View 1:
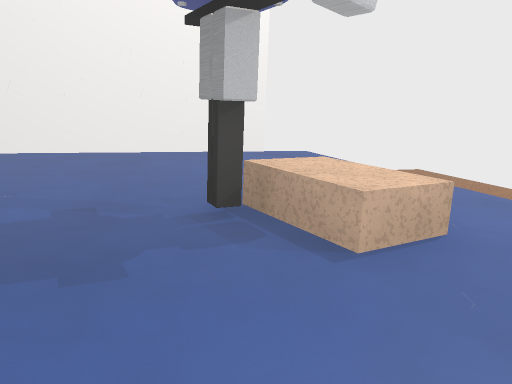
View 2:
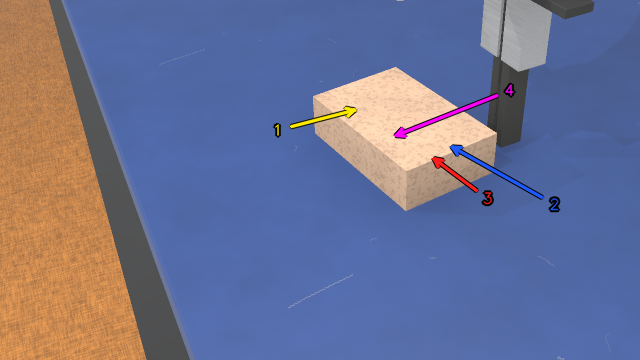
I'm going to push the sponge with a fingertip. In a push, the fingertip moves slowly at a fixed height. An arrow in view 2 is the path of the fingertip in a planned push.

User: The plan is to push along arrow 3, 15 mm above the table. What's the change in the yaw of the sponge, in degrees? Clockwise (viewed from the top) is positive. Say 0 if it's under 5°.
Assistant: 0
